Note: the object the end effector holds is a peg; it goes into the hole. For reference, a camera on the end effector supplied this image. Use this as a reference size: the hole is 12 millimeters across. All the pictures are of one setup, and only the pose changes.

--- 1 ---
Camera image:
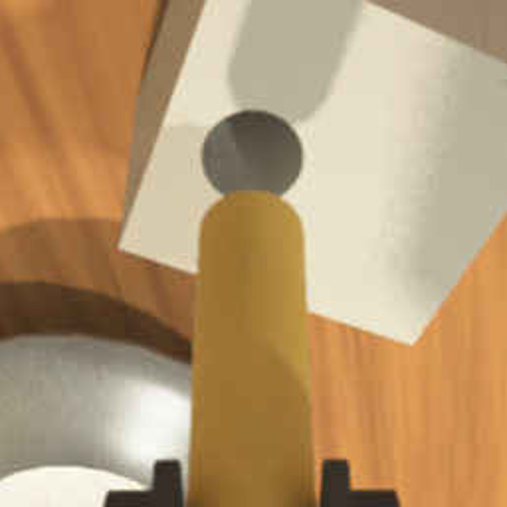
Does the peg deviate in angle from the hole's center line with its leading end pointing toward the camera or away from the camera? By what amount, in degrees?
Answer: 0 degrees
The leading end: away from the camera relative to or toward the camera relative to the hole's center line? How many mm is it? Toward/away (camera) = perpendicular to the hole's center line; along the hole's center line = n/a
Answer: 0 mm

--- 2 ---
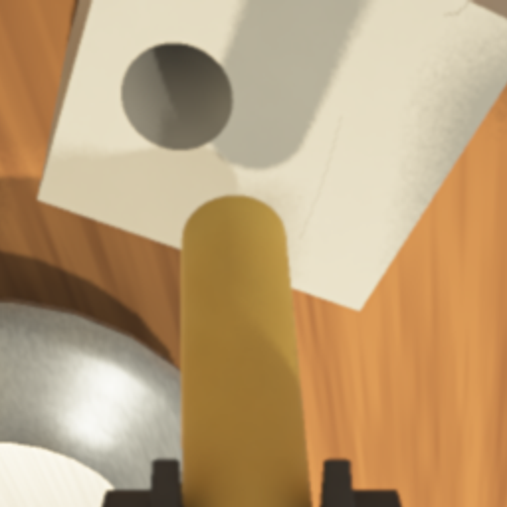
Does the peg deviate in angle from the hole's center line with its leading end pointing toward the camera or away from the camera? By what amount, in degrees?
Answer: 1 degree away
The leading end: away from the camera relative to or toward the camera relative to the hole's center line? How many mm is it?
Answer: 9 mm away

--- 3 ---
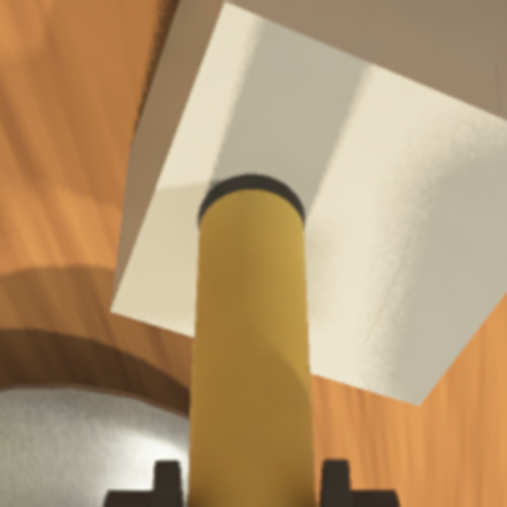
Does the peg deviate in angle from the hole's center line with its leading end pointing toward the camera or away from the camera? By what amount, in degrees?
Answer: 0 degrees
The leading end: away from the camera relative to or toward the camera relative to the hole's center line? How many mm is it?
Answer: 0 mm

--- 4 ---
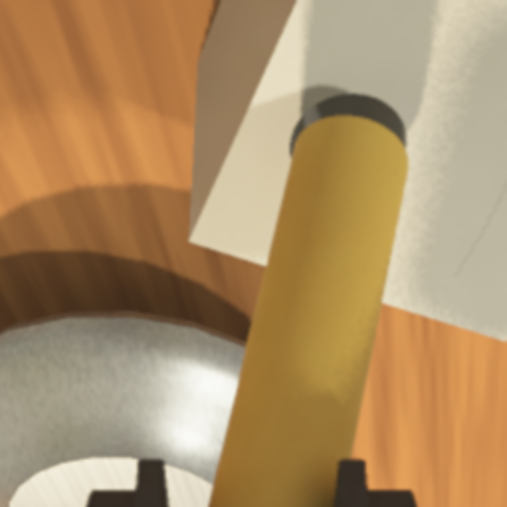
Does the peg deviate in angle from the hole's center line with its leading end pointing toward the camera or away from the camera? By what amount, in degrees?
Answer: 9 degrees toward
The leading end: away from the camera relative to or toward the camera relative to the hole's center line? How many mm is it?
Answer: 2 mm toward

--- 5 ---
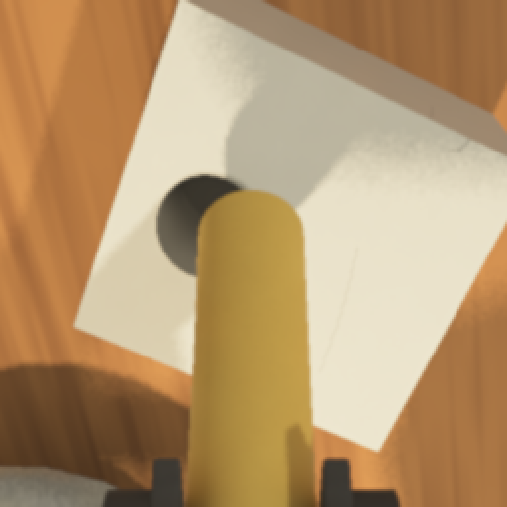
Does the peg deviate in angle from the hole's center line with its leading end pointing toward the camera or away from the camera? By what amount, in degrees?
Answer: 20 degrees toward
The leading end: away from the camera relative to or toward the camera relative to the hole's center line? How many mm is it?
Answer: 3 mm toward

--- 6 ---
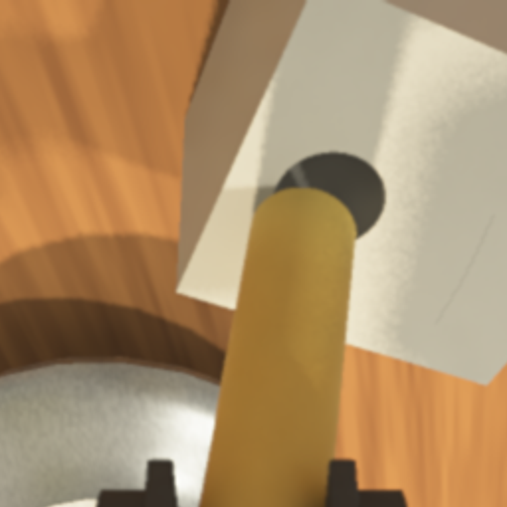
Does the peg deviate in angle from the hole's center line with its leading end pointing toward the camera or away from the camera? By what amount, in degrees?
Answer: 3 degrees away
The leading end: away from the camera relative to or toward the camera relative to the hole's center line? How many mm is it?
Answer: 3 mm away

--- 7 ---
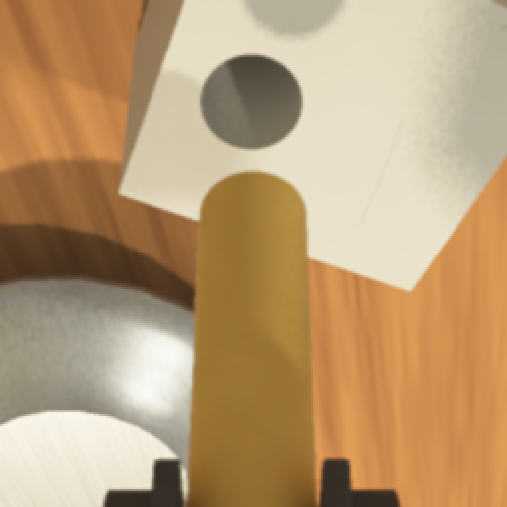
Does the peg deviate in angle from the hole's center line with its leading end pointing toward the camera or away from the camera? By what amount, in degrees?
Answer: 0 degrees
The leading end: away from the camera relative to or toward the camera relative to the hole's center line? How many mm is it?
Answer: 0 mm
